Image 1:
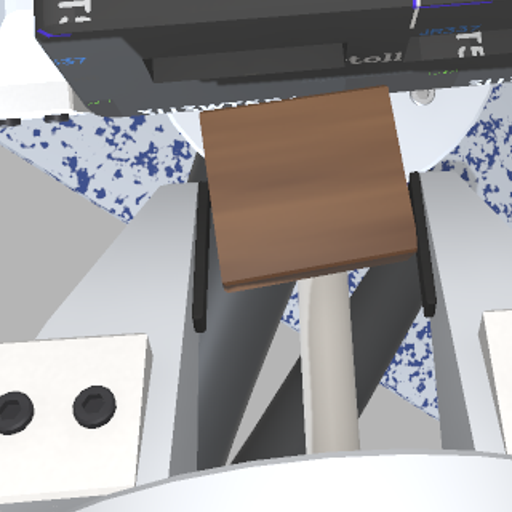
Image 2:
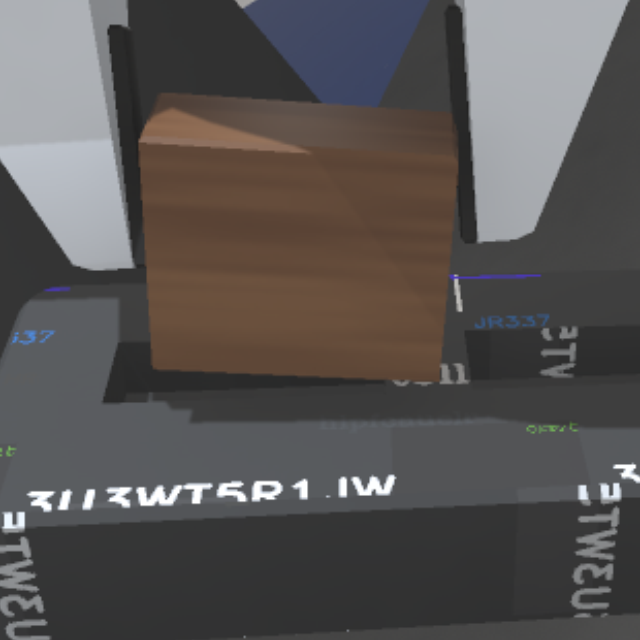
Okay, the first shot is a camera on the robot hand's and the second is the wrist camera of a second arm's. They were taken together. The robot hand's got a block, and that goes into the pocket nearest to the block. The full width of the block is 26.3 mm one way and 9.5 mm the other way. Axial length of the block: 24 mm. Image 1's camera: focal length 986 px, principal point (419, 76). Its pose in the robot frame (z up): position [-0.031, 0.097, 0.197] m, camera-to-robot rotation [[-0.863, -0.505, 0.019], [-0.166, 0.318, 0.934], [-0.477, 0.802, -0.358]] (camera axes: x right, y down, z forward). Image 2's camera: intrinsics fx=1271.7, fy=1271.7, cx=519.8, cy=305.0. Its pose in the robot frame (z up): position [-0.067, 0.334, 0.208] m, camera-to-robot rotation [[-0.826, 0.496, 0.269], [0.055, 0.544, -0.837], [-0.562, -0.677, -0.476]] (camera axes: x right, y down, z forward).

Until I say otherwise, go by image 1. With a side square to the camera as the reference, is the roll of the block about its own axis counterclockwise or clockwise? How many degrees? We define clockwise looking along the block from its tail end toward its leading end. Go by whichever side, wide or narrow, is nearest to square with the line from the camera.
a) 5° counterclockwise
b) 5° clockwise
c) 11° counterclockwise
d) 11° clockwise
b
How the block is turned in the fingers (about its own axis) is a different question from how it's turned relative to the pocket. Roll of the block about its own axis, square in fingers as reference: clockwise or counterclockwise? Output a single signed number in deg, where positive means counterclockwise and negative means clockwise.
-3
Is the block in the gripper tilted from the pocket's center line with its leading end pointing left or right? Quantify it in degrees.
4° left
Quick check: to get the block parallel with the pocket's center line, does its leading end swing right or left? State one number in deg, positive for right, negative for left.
4
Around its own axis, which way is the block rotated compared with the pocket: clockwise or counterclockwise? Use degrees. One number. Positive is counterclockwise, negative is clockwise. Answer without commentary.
-3
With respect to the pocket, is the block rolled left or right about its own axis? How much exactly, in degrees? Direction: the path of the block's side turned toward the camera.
3° right
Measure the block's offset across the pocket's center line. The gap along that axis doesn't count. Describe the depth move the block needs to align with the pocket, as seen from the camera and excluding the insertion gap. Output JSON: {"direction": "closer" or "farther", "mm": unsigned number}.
{"direction": "closer", "mm": 4.9}
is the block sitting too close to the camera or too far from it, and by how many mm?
too far from the camera, 4.9 mm
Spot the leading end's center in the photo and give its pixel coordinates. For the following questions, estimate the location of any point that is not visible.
(293, 106)
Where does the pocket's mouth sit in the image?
(248, 63)
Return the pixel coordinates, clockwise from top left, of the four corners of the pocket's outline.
(142, 59), (347, 42), (344, 67), (153, 83)
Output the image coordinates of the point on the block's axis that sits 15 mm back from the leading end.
(310, 209)
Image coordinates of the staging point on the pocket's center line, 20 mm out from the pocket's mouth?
(259, 205)
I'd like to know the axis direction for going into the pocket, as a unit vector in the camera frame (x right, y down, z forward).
[-0.13, -0.95, 0.30]
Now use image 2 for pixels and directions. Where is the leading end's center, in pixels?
(301, 349)
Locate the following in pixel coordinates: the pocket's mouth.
(248, 367)
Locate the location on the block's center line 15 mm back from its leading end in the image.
(303, 213)
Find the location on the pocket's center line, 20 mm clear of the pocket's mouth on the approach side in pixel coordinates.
(231, 191)
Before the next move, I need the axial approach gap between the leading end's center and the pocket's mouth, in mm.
5.3
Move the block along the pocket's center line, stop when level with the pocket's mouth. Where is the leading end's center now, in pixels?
(304, 394)
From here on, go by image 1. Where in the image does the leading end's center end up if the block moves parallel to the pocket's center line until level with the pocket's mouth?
(290, 71)
